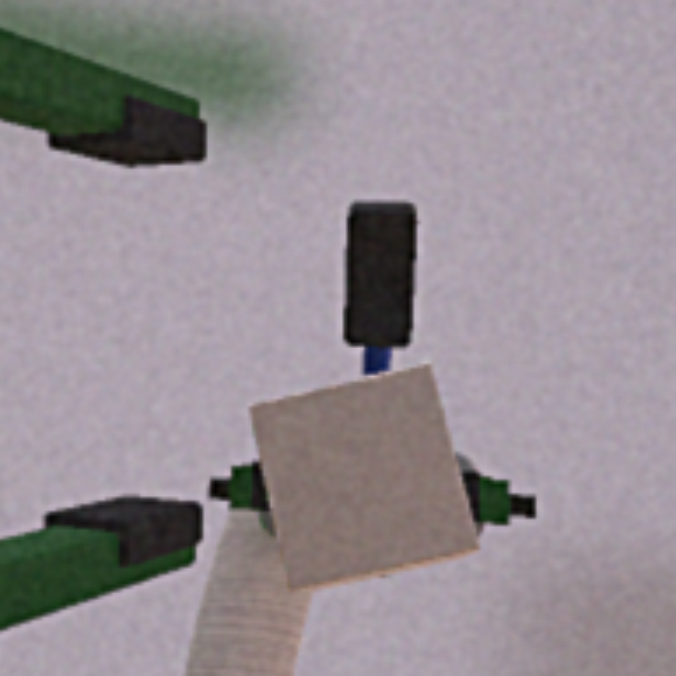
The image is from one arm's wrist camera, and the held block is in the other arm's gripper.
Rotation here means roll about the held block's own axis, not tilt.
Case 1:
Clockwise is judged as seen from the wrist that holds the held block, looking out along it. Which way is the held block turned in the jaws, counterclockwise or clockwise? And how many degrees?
Clockwise, 16.0 degrees
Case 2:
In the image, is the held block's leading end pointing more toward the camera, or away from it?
Toward
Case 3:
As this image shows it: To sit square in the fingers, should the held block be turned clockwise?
Yes
